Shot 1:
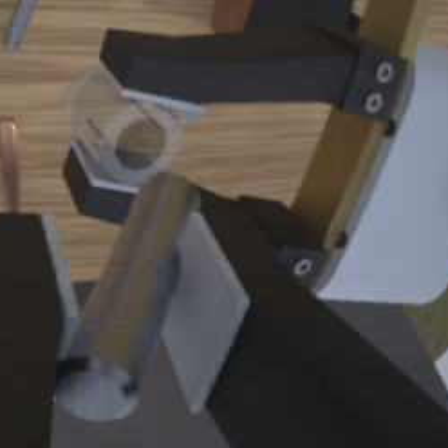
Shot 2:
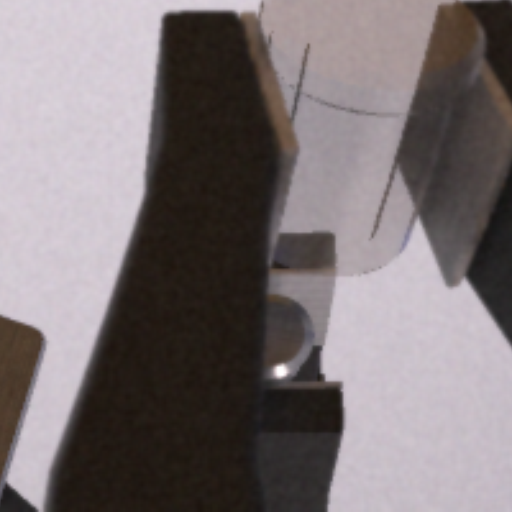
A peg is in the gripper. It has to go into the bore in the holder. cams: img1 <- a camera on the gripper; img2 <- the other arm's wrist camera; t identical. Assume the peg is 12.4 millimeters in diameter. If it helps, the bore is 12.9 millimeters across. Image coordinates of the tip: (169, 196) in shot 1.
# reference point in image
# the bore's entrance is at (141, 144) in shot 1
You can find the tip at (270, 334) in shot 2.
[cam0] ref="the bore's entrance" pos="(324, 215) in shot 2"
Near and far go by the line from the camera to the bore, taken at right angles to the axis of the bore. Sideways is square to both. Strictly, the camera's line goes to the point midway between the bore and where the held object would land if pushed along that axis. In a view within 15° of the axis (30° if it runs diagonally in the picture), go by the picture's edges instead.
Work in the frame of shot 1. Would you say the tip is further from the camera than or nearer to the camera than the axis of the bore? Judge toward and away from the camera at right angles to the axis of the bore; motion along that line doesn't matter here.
Nearer
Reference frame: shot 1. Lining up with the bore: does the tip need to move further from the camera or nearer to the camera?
Further
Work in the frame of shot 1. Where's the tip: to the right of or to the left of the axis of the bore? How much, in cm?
Left, 0.27 cm
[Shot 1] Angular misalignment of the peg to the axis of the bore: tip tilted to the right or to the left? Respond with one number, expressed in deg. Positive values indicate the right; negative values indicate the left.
27
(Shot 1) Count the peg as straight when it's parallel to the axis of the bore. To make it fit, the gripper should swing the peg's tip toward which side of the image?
Left
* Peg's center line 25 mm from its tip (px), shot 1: (141, 273)
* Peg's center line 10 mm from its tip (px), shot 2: (267, 343)
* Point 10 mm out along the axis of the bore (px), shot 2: (307, 273)
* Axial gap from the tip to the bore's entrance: 2.83 cm
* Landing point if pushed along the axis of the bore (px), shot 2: (312, 186)
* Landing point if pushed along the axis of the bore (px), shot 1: (121, 140)
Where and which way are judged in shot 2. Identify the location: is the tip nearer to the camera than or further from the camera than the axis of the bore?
Further
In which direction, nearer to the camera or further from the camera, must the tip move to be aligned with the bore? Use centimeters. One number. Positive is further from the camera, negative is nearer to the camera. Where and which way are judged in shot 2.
-0.48
